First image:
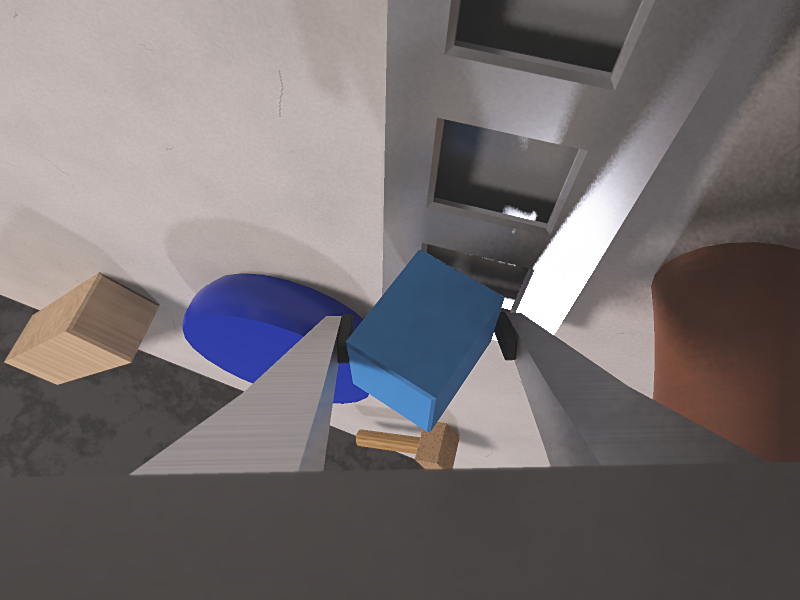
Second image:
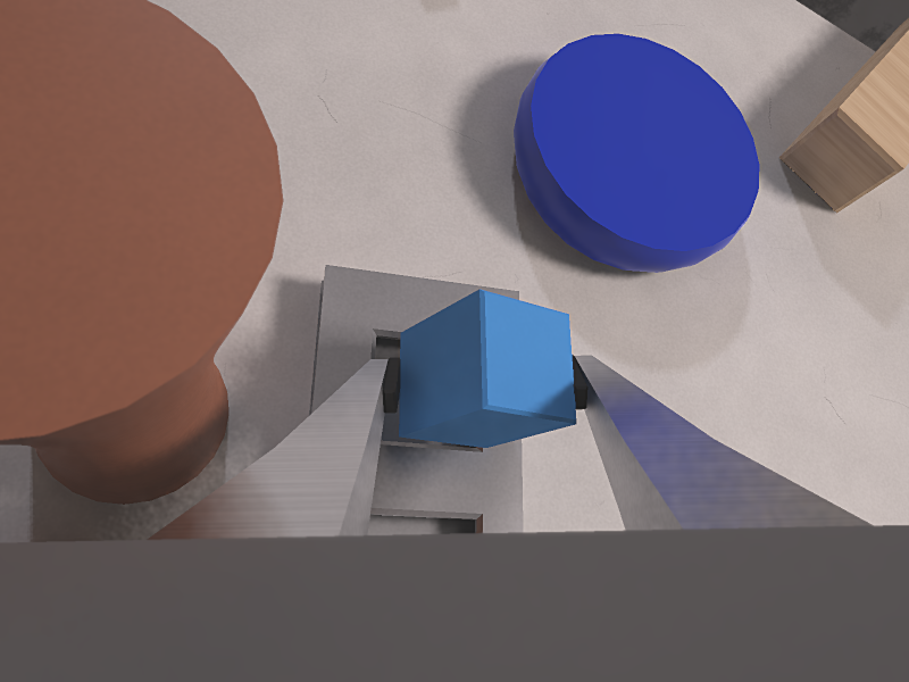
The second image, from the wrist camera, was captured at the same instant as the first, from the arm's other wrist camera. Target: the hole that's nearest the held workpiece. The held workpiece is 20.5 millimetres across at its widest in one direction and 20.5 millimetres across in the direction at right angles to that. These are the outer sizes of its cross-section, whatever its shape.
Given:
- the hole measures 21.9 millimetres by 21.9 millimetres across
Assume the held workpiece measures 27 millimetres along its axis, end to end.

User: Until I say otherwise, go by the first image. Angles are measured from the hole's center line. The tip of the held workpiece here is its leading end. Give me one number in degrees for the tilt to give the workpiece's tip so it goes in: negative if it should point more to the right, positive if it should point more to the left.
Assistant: +19°
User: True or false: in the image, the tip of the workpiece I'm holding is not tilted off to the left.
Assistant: True
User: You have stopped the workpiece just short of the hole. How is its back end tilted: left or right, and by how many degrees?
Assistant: Left, 19°
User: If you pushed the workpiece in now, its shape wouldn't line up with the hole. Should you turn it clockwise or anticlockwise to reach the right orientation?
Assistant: Turn it clockwise.
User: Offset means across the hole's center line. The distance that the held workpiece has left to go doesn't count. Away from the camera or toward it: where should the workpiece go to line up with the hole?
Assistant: Away from it
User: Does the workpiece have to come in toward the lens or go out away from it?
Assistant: out
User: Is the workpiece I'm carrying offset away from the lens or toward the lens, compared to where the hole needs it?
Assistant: It's offset toward the lens.
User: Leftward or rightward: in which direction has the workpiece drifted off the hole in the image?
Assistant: Leftward
